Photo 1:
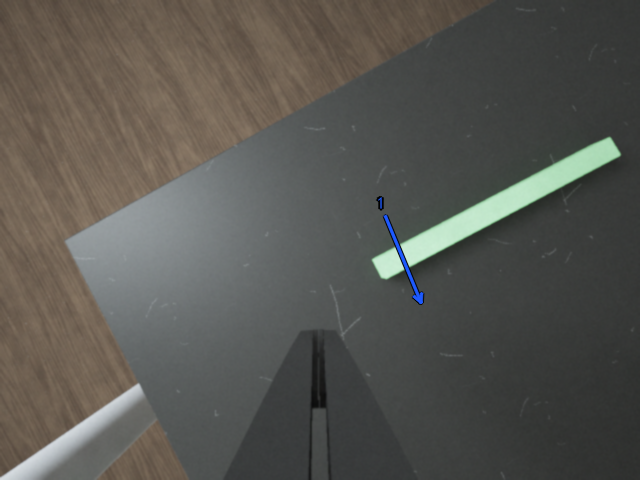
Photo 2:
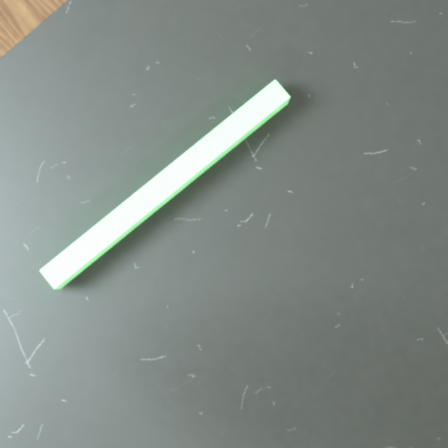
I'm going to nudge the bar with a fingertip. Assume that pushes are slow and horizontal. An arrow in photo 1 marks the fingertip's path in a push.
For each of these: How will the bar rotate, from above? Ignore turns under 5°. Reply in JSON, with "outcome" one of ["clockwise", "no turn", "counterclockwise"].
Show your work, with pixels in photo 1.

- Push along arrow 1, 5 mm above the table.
Center of mass: [494, 208]
Path: [385, 216] to [420, 302]
Looking along the push, its line passes 87 mm right of the center of mass.
Pushing on the right turns it counterclockwise.
Answer: {"outcome": "counterclockwise"}
